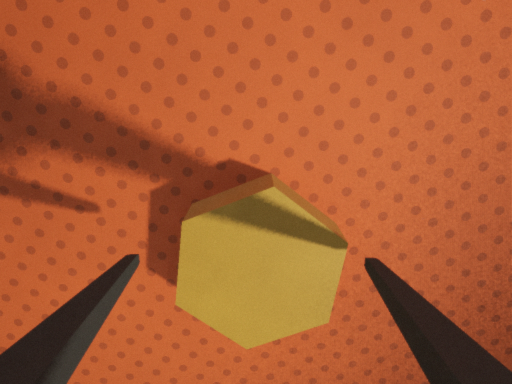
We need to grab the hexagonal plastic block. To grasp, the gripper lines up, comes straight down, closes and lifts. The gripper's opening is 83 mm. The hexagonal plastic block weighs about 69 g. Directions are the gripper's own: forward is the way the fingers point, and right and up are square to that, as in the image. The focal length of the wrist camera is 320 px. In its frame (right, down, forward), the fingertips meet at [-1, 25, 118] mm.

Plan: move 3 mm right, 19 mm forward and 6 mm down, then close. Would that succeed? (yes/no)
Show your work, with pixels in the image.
Open fingertips: [162, 248] and [354, 251]
Their height above the table: 10 mm
Way in: clear.
The fingers overlap it by 11 mm from their tips.
Width at the pads: 65 mm
Once gripped, the pads press on it about 5° from head-on.
Weight: about 69 g
Center of mass: [258, 261], 6 mm horizontally from the middle of where it's gripped
The pads can hold that.
Answer: yes
